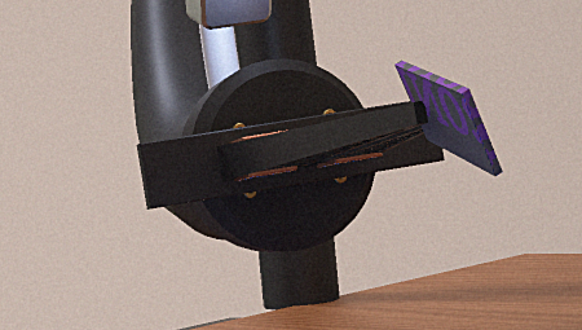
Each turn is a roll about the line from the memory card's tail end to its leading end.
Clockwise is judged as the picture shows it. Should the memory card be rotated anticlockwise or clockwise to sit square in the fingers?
clockwise

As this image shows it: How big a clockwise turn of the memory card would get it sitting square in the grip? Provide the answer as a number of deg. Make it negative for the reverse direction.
25

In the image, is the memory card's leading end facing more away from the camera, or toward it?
toward
